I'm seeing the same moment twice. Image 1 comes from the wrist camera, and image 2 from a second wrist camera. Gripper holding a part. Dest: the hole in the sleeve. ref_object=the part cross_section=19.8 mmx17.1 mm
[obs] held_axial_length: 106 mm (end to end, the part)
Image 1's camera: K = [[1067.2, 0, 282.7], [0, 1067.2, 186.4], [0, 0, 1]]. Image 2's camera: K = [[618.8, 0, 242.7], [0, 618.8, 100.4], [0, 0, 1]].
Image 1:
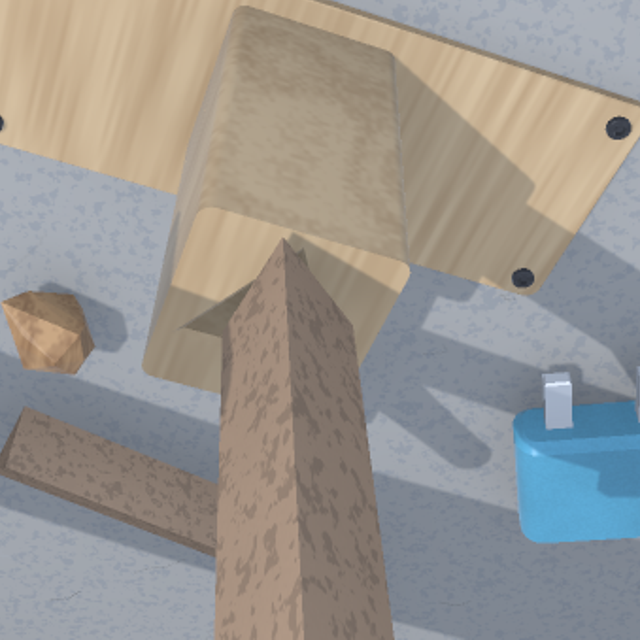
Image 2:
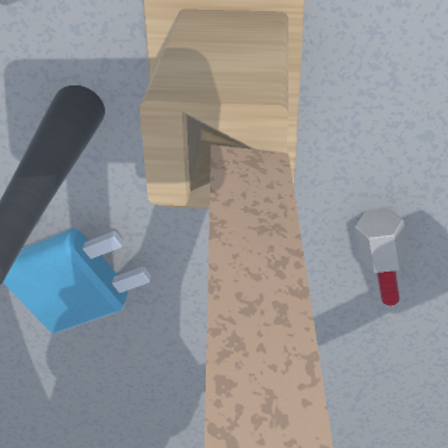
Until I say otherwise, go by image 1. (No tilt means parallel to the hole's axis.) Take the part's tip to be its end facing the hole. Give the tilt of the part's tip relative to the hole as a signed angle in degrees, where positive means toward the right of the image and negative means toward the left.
-4°

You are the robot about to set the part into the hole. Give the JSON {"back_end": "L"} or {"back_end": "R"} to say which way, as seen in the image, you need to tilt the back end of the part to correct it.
{"back_end": "L"}

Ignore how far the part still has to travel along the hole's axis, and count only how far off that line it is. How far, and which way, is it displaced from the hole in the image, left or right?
2.2 mm right

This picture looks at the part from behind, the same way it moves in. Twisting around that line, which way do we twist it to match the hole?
Clockwise.

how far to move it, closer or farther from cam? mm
farther, 8.3 mm

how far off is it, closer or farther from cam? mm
closer, 8.3 mm

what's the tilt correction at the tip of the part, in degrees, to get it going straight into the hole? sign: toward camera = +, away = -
+4°

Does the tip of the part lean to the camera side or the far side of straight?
It leans to the far side, by 4°.
